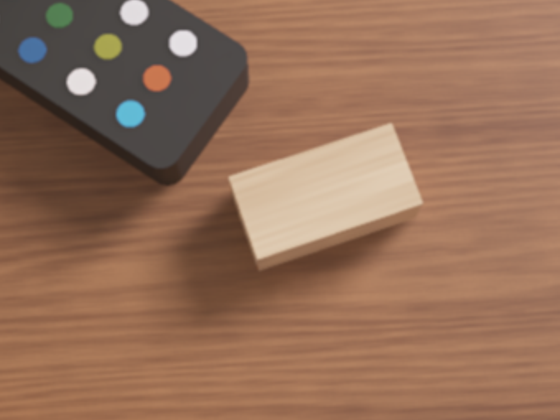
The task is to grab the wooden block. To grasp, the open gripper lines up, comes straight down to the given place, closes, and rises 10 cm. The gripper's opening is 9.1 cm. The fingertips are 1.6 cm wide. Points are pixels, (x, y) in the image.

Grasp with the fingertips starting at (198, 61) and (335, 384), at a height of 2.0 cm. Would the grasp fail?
Yes.
